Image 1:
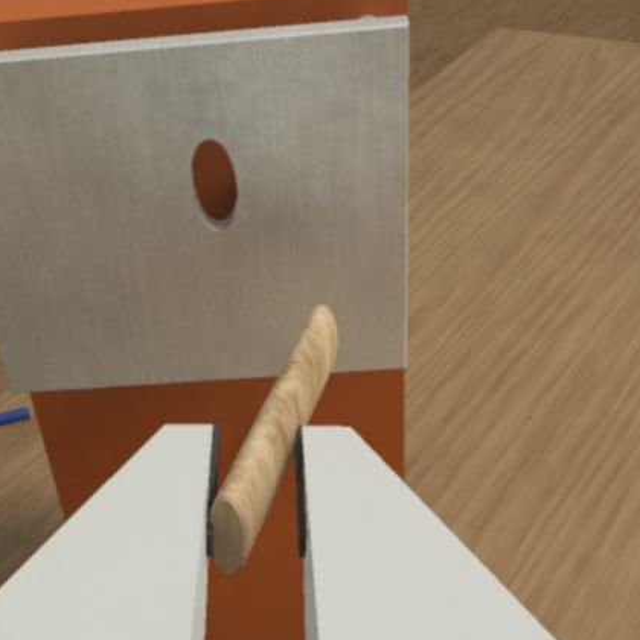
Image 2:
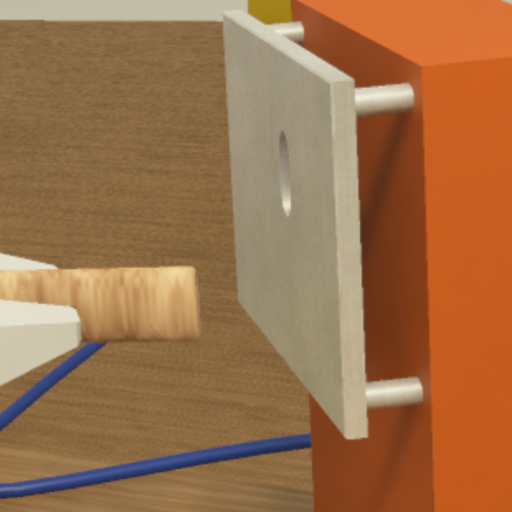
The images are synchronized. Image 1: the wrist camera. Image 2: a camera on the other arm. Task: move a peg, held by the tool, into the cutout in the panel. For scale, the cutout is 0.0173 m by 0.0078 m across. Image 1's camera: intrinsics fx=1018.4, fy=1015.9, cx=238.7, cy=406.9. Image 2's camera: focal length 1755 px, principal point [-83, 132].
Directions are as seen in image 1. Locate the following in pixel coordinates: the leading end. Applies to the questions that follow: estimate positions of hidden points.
[321, 341]

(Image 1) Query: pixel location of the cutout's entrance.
[214, 186]

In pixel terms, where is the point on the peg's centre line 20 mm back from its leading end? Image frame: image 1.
[285, 415]

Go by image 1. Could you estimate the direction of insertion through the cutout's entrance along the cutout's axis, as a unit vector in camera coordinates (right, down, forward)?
[0.02, -0.62, 0.79]

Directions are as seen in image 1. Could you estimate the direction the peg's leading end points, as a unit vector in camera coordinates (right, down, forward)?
[0.33, -0.61, 0.72]

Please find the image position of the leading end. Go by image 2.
[197, 304]

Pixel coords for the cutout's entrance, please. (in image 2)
[284, 173]

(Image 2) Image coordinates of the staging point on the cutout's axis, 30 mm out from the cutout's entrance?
[131, 190]

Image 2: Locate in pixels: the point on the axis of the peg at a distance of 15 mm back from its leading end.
[117, 305]

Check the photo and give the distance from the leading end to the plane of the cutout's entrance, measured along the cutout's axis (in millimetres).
21.9

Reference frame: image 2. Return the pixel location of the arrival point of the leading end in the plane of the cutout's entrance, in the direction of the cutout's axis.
[313, 291]

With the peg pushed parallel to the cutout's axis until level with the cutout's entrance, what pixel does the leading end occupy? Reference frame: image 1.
[316, 273]

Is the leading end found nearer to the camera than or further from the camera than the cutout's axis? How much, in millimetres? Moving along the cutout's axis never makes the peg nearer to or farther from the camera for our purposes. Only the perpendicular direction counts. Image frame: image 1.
17.2 mm further

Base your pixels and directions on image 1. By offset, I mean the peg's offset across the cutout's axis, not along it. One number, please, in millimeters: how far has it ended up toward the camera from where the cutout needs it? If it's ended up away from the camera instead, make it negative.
-17.2 mm

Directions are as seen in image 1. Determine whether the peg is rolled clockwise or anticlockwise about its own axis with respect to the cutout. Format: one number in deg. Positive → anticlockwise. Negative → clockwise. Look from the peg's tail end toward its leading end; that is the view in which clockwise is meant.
-5.3

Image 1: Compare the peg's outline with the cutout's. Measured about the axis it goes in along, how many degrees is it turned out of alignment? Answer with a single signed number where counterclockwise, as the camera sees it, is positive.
-5.3 degrees

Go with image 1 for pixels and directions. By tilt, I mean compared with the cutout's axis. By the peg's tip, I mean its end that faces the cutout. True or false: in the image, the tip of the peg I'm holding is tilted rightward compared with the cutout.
True

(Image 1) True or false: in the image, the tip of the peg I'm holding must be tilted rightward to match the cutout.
False

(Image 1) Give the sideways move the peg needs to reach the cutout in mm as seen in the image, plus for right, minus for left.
-18.0 mm

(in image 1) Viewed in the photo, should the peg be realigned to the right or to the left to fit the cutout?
Left

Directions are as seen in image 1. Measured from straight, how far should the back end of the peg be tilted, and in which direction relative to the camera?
1.8°, toward the camera

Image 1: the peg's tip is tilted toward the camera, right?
yes

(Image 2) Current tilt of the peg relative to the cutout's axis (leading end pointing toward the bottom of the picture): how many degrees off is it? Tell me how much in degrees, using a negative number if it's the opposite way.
+5.0

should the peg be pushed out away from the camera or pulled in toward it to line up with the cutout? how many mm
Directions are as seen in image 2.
pushed out away from the camera, 10.2 mm

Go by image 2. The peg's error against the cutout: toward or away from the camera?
Toward

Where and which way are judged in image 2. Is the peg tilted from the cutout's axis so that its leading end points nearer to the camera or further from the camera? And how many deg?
17.3° nearer

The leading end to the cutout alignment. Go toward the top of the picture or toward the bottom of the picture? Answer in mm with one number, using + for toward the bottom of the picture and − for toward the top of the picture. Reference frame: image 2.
-22.7

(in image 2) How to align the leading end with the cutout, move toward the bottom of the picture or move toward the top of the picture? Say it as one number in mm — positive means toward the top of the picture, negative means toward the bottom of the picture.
+22.7
